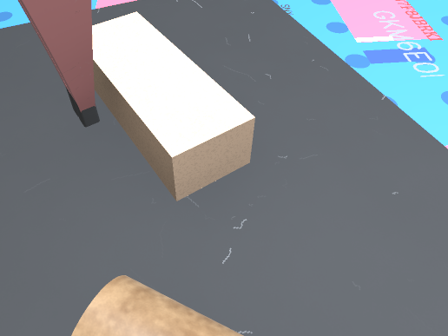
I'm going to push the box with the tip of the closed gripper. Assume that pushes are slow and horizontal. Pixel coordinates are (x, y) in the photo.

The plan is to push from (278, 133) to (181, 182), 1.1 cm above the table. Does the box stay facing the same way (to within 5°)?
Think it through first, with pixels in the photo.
In the photo, it goes mostly left.
The center of mass is at (153, 92). Projected to the push's height, it's at (154, 99).
The push's line passes below the center of mass.
Pushing left, below the center of mass, turns it clockwise.
Answer: No
